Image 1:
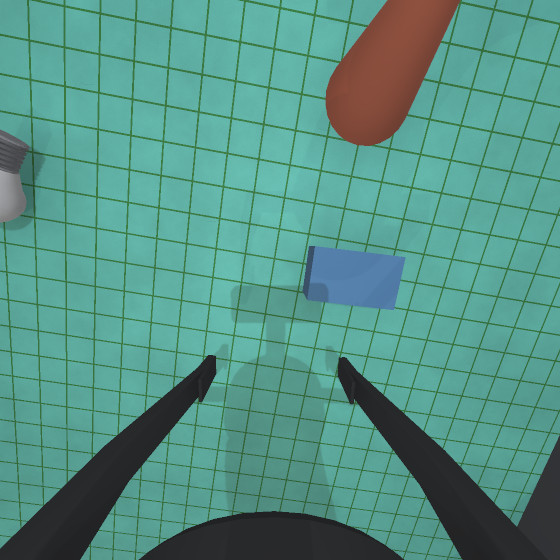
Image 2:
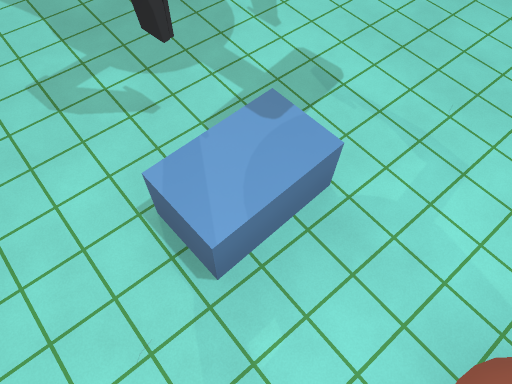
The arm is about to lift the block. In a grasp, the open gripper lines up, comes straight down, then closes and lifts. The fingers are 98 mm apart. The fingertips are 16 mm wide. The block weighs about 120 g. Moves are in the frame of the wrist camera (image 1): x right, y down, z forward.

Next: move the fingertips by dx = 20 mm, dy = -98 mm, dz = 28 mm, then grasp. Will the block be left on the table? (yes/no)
yes
